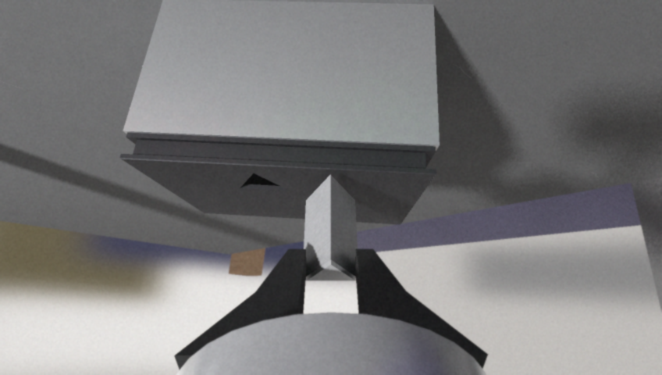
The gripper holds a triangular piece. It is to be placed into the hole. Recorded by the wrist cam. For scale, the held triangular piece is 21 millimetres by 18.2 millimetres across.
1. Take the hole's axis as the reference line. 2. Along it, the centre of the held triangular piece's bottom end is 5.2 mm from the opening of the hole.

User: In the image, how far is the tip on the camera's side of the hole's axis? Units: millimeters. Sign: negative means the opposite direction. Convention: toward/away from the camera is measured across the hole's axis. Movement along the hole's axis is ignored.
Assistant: 17.7
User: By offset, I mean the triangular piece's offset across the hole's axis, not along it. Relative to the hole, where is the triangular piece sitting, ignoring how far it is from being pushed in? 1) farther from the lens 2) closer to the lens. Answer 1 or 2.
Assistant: 2
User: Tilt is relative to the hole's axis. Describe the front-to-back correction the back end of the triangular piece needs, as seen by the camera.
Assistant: Leaning away from the camera
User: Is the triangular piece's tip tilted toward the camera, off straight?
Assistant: No.
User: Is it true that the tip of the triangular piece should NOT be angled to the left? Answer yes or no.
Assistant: yes
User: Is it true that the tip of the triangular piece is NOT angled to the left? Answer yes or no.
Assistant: no
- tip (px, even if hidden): (330, 190)
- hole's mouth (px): (261, 184)
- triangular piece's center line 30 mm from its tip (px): (330, 258)
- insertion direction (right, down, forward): [0.07, -0.94, 0.33]
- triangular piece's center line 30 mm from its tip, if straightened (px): (325, 264)
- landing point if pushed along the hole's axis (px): (331, 178)
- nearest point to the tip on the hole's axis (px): (259, 195)
